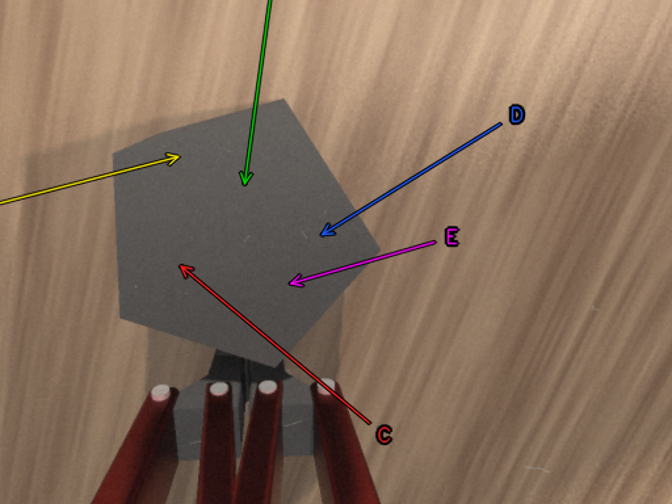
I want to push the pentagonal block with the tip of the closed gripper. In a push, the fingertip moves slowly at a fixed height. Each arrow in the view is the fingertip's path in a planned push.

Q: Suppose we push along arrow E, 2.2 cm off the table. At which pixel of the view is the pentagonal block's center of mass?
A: (242, 218)

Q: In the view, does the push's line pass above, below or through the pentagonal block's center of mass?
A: Below it

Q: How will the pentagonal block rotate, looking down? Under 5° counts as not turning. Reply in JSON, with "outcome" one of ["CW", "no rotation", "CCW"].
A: {"outcome": "CW"}
